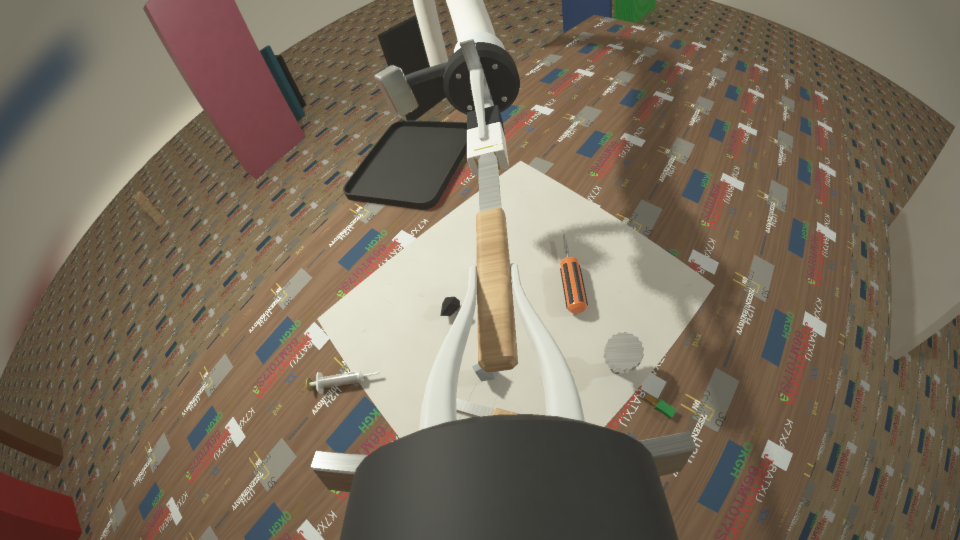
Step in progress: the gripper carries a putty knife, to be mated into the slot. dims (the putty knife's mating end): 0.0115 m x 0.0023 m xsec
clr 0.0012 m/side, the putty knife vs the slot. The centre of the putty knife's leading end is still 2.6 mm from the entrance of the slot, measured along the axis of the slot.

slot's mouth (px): (488, 163)
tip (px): (487, 153)
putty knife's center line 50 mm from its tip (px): (490, 204)
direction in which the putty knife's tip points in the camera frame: [-0.02, -0.77, 0.64]
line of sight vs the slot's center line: 36°
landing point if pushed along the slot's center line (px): (487, 151)
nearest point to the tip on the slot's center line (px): (488, 165)
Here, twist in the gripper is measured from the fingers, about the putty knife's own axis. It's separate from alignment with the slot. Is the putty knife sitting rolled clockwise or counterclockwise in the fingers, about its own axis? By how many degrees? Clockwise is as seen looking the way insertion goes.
counterclockwise, 12°
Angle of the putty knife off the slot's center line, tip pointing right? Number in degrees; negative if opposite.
0
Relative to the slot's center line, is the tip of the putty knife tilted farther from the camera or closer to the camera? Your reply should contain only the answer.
farther
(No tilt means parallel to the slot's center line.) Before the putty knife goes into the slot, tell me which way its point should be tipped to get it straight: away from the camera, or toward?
Toward
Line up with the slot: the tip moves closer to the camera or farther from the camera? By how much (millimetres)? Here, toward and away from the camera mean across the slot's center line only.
farther, 9 mm
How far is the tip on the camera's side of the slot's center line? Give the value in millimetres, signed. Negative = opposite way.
9
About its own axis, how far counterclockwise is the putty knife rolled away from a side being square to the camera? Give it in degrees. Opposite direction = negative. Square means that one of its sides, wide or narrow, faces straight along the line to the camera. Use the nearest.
12
